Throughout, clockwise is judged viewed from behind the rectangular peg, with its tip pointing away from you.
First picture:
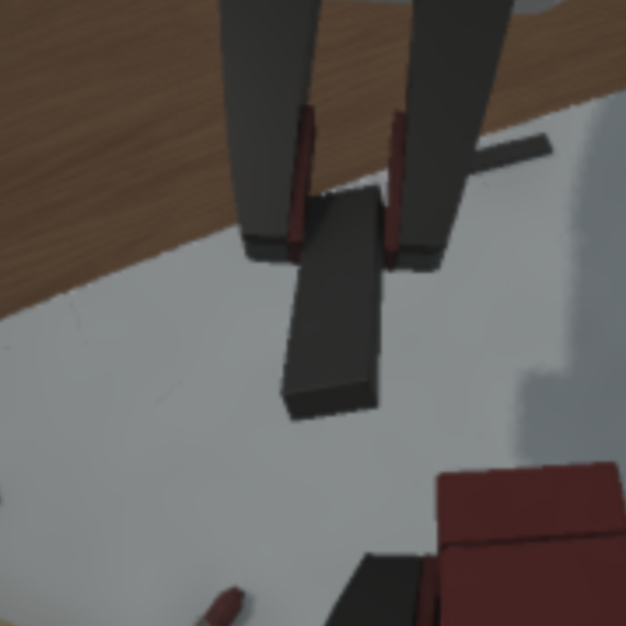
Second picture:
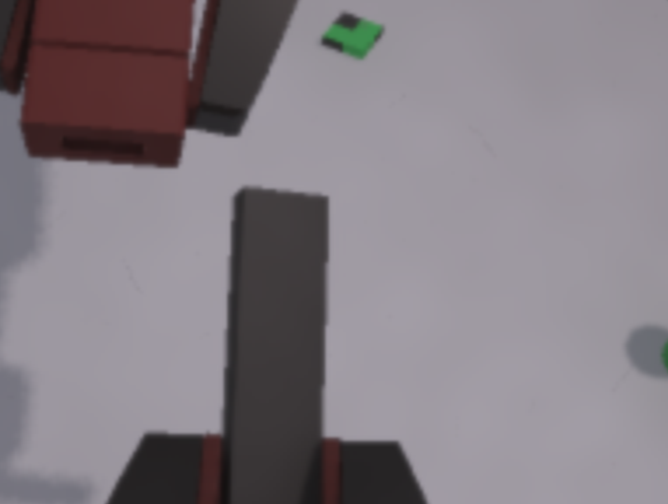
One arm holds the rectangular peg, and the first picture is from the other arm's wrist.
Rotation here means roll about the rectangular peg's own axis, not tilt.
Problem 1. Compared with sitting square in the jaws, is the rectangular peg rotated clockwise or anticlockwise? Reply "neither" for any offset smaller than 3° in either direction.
Clockwise
